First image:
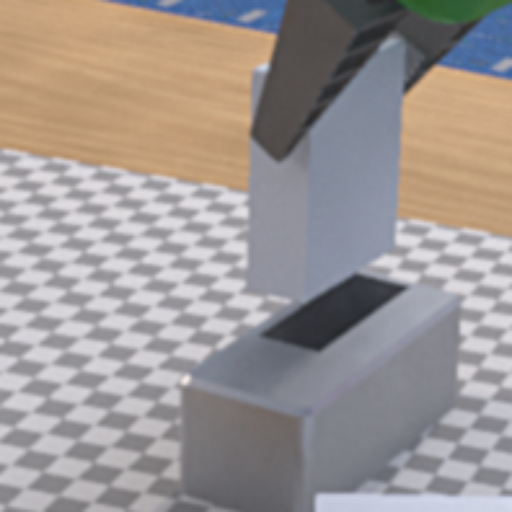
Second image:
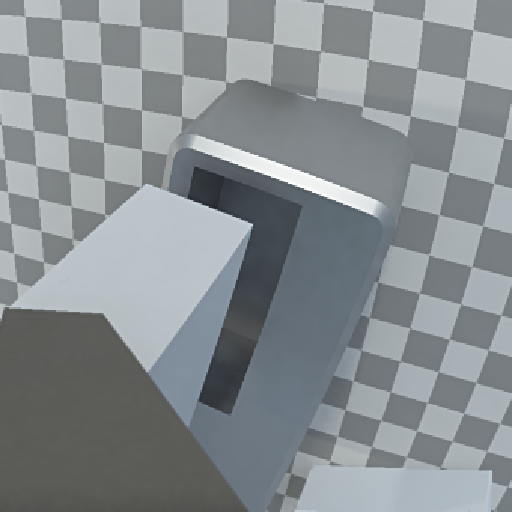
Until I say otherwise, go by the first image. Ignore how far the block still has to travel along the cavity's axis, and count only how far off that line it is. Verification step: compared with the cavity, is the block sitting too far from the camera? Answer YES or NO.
YES

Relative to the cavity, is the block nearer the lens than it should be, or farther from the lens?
Farther

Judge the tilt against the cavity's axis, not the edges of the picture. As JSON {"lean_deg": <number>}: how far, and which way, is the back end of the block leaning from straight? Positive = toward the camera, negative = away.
{"lean_deg": -2}

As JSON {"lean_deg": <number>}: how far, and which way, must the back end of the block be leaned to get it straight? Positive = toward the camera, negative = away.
{"lean_deg": 2}

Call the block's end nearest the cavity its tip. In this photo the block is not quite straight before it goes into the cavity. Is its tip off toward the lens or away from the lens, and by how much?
Toward the lens, 2°

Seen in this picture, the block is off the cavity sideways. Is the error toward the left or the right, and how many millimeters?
Toward the left, 4 mm

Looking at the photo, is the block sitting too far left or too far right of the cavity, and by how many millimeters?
Too far left, 4 mm
